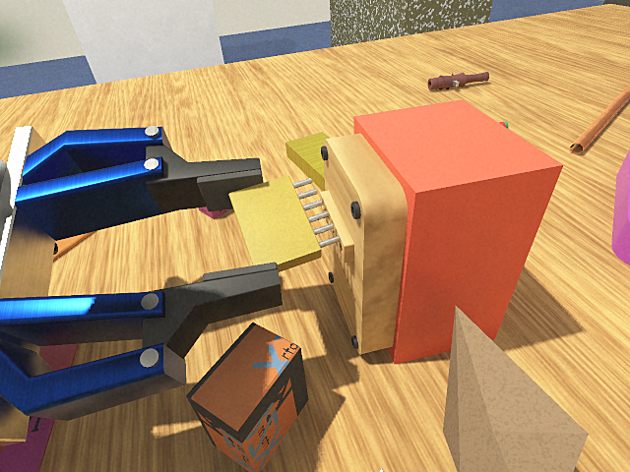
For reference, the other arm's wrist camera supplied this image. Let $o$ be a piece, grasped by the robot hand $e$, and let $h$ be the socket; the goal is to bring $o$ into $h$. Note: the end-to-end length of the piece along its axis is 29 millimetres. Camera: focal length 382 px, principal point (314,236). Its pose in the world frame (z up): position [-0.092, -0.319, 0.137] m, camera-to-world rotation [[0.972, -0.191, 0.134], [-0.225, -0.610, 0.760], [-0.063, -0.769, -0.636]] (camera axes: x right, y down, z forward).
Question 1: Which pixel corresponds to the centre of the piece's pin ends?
(324,208)
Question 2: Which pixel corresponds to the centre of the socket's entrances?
(330,224)
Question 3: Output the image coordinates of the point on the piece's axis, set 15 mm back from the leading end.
(283,221)
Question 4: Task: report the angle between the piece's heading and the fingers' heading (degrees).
10
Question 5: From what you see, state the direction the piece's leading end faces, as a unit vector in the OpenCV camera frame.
[0.93, -0.32, 0.17]
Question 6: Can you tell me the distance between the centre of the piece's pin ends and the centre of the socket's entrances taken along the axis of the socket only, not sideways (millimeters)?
2
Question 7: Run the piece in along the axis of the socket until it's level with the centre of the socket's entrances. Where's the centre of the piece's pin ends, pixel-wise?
(329,207)
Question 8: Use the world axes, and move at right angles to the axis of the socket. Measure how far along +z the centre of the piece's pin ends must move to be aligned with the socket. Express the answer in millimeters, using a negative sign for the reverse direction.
-8
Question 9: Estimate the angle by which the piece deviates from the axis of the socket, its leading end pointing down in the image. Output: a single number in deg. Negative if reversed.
-7
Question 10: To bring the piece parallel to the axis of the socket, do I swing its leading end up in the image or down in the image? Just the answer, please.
down
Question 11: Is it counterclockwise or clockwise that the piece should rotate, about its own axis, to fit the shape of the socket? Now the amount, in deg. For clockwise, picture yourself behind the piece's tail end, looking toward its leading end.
22° counterclockwise
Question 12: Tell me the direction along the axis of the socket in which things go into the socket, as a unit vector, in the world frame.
[1.00, 0.00, 0.00]
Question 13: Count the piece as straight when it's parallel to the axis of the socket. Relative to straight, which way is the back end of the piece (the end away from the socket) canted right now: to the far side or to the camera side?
Camera side
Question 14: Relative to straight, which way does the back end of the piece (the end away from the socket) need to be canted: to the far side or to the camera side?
Far side
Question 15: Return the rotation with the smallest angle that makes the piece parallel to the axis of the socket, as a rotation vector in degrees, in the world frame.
[0, 4, -6]
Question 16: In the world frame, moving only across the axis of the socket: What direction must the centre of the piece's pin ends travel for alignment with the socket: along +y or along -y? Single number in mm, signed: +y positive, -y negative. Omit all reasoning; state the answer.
0
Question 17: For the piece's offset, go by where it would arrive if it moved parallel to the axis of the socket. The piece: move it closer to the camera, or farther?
Farther
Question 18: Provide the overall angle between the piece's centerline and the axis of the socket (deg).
8
